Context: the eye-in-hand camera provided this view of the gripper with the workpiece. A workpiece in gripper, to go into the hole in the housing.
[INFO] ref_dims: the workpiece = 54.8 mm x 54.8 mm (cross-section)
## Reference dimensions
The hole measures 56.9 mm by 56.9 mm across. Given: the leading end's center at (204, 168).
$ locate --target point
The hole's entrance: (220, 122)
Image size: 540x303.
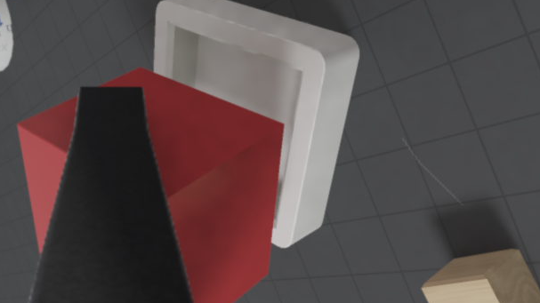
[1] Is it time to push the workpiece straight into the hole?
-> No. Tilt the workpiece's rear end 6° toward the top of the picture, pivoting on its leading end. Shift the workpiece 12 mm toward the top of the picture and 14 mm to the far side. Then slide it straight in.

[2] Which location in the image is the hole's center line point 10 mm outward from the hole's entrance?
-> (201, 130)

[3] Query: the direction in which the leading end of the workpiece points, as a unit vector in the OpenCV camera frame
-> [0.74, -0.42, 0.52]

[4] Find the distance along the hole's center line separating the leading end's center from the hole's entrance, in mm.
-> 28 mm

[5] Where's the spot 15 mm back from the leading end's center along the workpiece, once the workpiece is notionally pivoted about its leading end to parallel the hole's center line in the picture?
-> (169, 184)
